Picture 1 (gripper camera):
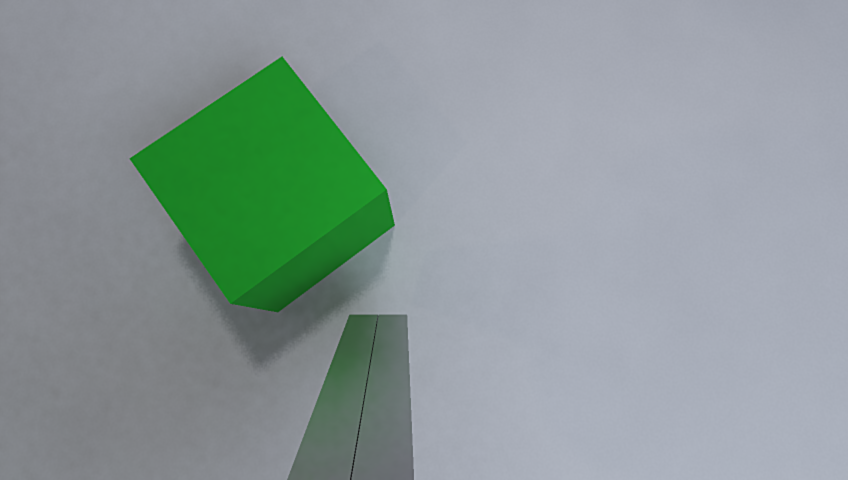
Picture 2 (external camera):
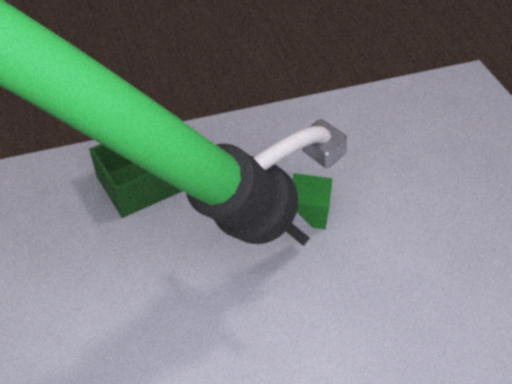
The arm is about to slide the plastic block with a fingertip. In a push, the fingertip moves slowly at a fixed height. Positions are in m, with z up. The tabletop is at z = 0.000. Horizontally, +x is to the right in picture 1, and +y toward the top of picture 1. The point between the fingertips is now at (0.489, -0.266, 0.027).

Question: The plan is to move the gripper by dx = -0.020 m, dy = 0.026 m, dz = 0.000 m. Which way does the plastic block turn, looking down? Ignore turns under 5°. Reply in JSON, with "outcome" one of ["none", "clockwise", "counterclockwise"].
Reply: {"outcome": "none"}
